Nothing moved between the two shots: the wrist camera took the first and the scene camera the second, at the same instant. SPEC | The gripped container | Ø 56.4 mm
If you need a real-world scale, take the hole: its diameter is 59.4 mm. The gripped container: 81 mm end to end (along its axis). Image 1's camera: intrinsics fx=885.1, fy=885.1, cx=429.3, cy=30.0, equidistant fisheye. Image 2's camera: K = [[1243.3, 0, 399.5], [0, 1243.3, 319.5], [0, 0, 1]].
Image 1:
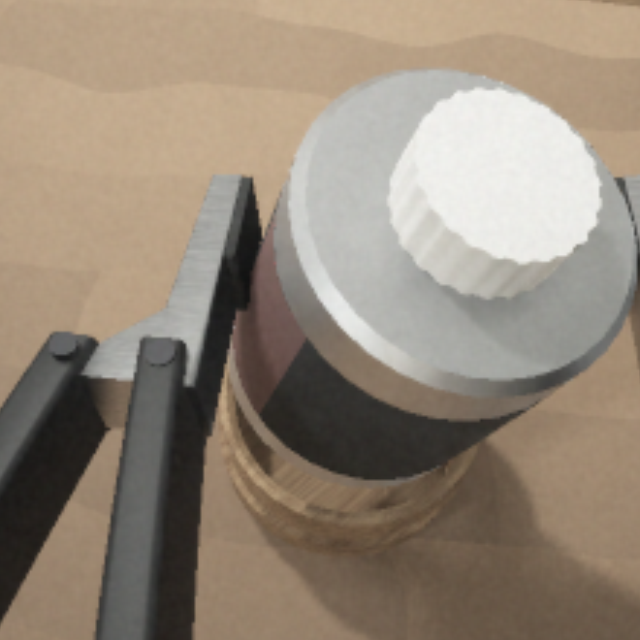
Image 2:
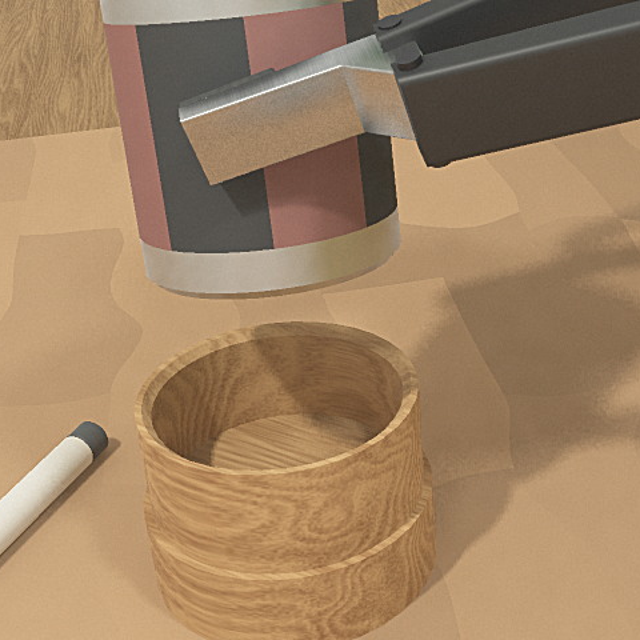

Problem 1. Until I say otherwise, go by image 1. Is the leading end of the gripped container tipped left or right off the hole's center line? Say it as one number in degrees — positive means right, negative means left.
-10
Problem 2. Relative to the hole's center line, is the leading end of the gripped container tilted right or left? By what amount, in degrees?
left, 10°
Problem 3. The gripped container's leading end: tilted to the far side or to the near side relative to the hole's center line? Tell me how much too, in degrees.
near side, 2°
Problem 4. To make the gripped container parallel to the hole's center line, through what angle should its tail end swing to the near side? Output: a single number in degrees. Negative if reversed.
+2
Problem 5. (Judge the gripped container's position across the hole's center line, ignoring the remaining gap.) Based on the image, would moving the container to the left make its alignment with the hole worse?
Yes
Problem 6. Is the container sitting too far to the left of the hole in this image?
Yes
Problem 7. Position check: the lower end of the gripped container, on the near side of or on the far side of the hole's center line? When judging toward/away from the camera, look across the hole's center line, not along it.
near side
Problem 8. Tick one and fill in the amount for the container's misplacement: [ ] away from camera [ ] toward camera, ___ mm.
Toward camera, 3 mm
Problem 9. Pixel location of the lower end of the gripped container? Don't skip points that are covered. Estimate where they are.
[358, 361]
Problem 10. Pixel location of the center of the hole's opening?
[354, 395]
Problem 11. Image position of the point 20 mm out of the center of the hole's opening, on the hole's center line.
[360, 370]
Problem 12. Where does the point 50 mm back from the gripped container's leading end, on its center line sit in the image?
[436, 265]
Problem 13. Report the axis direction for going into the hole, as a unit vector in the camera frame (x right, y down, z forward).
[-0.15, 0.65, 0.74]
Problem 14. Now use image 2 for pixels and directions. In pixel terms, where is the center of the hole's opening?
[277, 390]
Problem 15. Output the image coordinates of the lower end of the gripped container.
[275, 261]
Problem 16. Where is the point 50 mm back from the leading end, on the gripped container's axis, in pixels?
[244, 32]
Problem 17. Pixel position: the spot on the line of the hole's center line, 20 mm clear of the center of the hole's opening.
[267, 316]
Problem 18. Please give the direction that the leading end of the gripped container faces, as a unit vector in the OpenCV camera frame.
[0.10, 0.94, 0.32]
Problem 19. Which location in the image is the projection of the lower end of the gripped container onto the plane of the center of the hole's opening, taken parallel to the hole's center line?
[290, 391]
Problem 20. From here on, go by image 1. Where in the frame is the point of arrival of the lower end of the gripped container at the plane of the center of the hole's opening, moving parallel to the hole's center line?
[347, 406]
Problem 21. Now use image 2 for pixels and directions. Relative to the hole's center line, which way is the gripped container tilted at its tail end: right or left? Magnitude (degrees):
left, 1°
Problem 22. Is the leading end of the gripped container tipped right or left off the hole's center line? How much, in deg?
right, 1°
